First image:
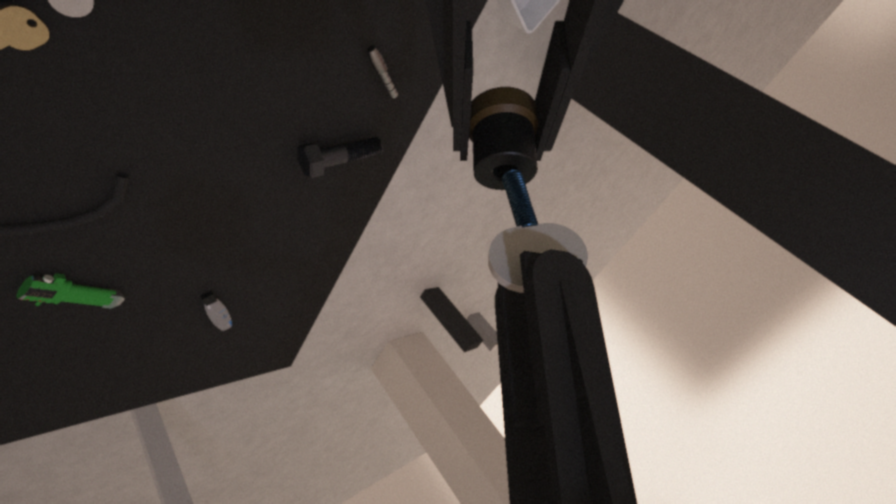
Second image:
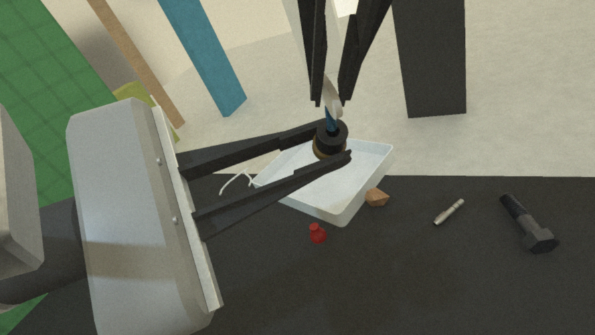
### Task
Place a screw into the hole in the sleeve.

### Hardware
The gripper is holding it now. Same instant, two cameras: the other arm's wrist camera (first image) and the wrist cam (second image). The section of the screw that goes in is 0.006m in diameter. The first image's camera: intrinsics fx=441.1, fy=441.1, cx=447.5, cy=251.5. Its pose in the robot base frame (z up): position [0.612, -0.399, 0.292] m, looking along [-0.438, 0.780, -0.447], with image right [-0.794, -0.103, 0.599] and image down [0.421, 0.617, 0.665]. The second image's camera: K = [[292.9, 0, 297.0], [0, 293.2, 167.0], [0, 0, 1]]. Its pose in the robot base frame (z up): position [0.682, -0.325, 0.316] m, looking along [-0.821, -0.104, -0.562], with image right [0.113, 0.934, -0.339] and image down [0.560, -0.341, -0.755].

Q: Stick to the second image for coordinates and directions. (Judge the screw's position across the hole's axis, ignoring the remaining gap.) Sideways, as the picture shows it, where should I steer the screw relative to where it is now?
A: Further right

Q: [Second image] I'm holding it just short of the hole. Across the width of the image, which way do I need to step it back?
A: To the right.

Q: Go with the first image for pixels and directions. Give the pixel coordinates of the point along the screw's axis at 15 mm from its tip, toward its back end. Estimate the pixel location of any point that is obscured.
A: (524, 218)

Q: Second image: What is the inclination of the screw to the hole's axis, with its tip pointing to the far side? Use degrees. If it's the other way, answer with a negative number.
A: -3

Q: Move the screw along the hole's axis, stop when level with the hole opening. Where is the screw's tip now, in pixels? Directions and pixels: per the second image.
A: (332, 127)

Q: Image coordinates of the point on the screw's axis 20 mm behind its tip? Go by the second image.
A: (329, 105)

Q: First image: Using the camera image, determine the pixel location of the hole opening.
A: (505, 173)

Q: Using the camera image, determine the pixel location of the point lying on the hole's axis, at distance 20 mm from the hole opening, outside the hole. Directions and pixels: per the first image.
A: (509, 235)

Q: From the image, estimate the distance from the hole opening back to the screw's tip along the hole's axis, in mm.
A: 0.7

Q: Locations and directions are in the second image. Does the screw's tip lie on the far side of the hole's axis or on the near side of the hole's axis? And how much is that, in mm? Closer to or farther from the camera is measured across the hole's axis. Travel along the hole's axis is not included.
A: 1.8 mm to the far side

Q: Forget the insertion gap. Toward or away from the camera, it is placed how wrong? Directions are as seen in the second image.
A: Too far away from the camera

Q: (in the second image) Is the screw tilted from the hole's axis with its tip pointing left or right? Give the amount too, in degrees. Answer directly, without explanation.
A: 11° right

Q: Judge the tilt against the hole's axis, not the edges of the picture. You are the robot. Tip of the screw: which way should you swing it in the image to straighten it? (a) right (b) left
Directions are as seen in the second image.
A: b

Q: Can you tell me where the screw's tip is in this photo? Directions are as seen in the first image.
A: (511, 176)

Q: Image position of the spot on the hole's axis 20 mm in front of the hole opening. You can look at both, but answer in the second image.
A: (337, 112)

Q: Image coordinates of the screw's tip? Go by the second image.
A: (332, 127)

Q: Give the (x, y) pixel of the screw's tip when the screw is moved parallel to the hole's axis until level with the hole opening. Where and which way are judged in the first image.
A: (511, 174)

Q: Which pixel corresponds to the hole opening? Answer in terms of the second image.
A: (332, 130)
